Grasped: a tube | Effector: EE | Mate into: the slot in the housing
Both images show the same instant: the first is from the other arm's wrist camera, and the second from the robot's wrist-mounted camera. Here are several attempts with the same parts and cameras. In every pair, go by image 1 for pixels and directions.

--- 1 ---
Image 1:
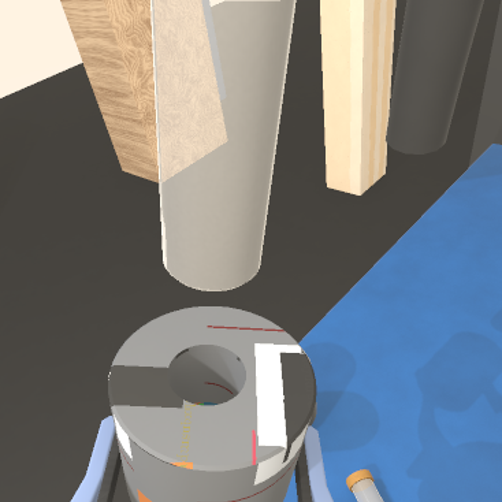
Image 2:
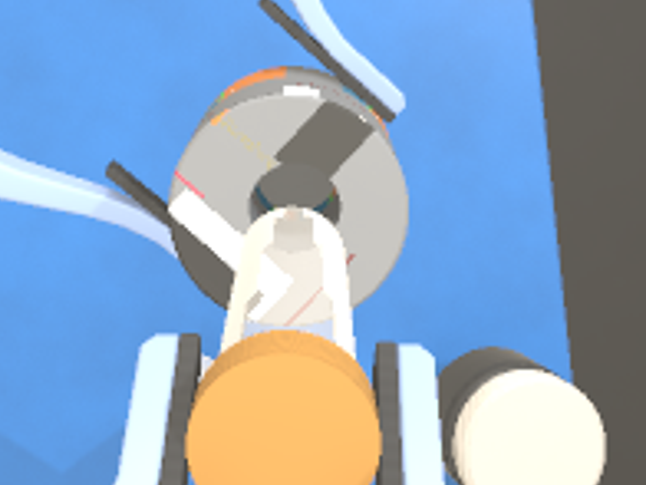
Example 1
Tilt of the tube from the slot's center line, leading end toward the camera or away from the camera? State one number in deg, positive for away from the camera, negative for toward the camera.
0
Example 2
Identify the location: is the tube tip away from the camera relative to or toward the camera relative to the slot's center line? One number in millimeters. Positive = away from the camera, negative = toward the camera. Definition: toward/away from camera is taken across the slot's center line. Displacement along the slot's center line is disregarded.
0.0
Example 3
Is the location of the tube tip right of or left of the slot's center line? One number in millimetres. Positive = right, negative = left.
0.0
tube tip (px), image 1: (211, 263)

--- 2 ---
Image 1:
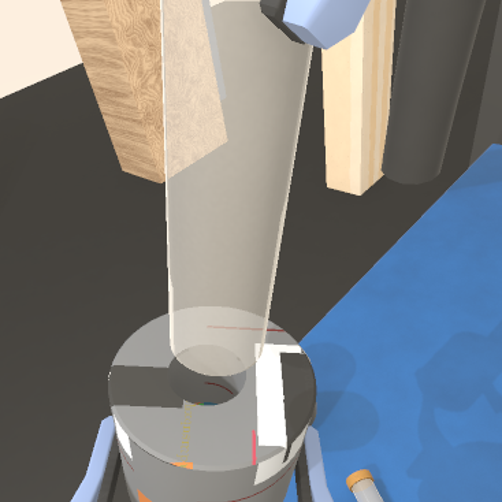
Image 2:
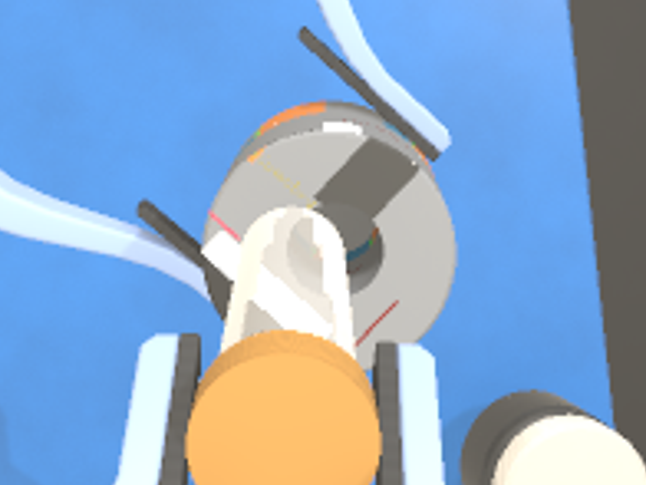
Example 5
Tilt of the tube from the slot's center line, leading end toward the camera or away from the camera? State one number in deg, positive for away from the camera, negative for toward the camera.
-2
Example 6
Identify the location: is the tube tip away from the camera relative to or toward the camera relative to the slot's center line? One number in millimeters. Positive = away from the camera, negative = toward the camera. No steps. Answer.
-7.5
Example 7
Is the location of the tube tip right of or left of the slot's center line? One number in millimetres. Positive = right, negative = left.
1.6
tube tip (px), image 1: (216, 344)

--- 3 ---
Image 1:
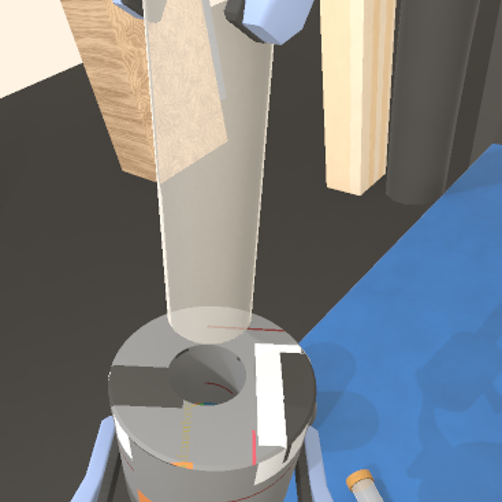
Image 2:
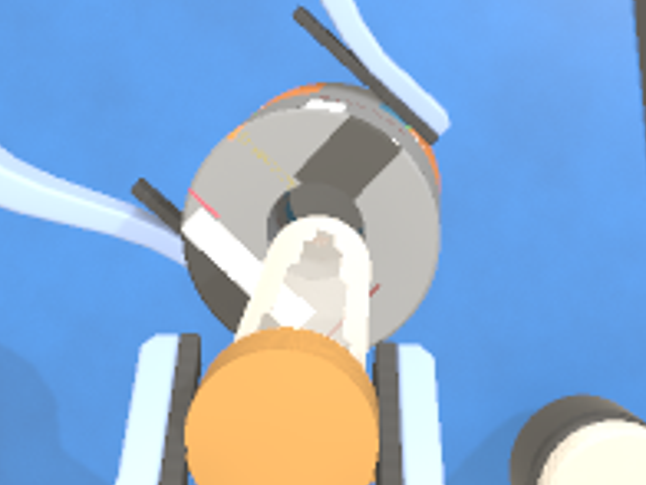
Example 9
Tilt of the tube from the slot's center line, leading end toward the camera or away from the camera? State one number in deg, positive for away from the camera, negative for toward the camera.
-2
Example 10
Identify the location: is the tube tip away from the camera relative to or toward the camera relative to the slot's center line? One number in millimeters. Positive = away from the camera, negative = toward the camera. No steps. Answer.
2.8
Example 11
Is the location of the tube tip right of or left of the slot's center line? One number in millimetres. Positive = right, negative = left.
0.1
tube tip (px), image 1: (209, 318)

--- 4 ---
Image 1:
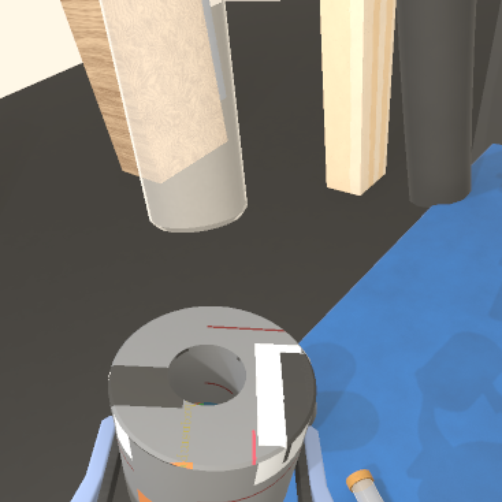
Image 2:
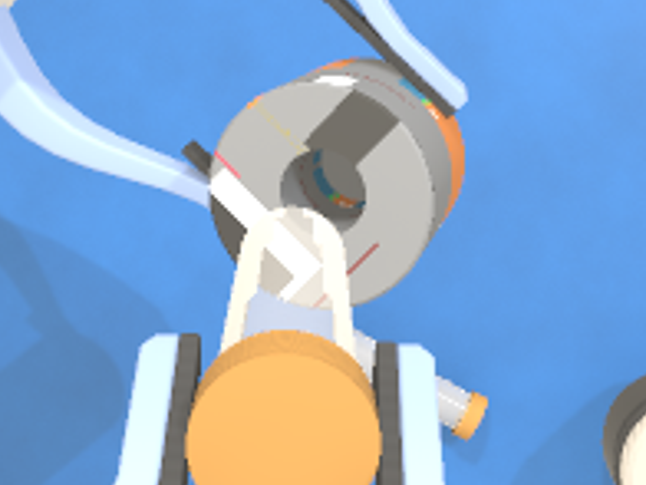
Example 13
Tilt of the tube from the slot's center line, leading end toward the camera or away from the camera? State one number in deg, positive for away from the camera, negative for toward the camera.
-13
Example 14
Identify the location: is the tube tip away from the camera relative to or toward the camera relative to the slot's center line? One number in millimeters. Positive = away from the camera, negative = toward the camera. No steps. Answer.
4.6
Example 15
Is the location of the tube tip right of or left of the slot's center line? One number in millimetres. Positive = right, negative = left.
-2.3
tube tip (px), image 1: (199, 215)

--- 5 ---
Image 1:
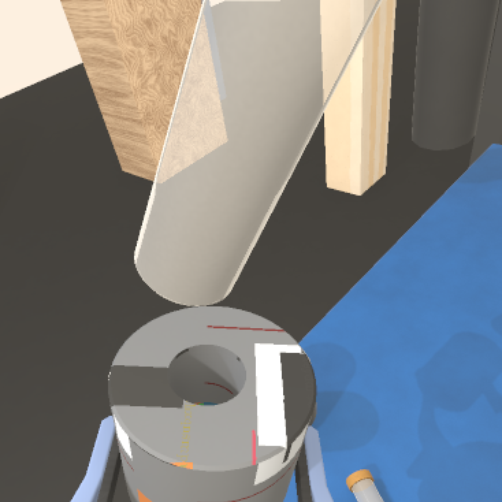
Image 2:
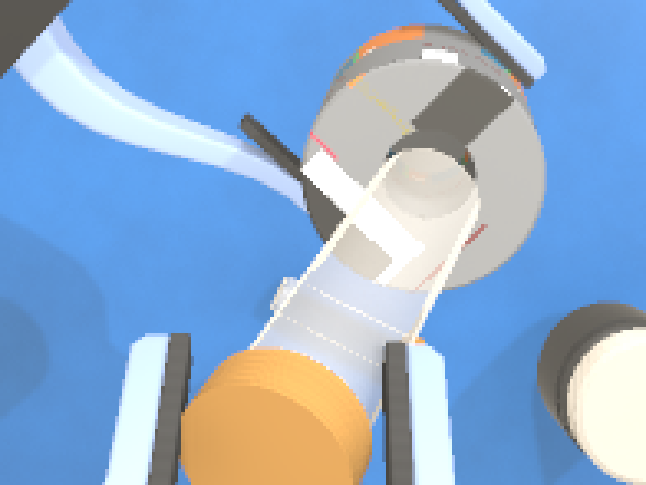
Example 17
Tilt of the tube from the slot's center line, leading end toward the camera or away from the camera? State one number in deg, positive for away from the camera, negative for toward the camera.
5
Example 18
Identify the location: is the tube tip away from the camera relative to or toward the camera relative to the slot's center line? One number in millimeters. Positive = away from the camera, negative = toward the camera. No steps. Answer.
-3.8
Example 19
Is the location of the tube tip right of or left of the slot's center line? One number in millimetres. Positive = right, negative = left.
-4.5
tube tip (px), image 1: (184, 270)
